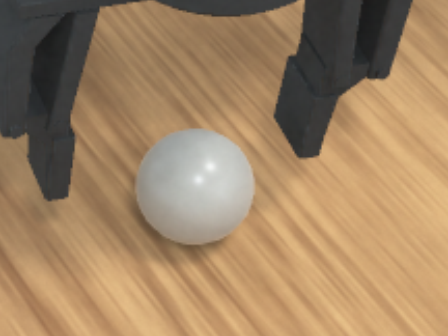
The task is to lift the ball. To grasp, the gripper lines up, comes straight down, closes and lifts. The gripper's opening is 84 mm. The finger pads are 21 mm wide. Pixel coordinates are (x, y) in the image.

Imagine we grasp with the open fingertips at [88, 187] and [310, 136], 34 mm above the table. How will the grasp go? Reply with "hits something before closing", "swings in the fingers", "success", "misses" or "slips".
slips
